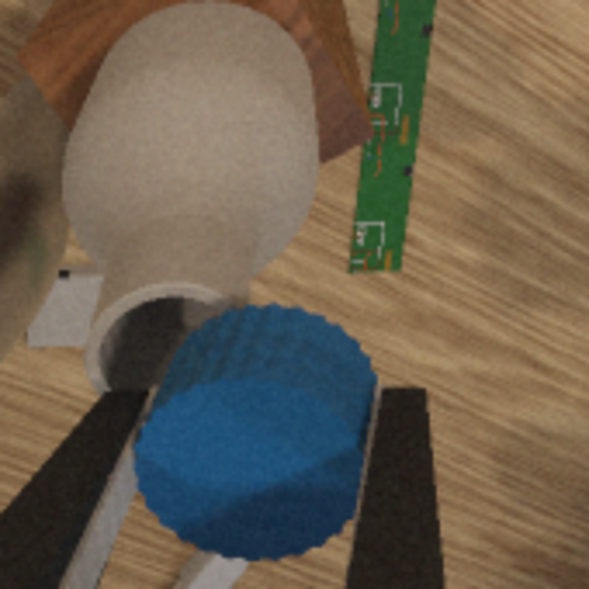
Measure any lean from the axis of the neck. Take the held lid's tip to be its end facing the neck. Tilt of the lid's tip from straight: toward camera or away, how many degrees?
Toward, 3°
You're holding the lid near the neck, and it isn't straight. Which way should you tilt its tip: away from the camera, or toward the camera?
away
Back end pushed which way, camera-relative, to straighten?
Toward the camera.
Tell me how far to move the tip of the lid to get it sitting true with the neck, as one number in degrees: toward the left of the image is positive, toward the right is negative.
13°
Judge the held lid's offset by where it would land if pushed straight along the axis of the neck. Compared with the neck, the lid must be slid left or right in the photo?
Left
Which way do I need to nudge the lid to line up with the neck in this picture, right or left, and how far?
Left, 13 mm
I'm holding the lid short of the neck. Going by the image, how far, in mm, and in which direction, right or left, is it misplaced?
13 mm, right
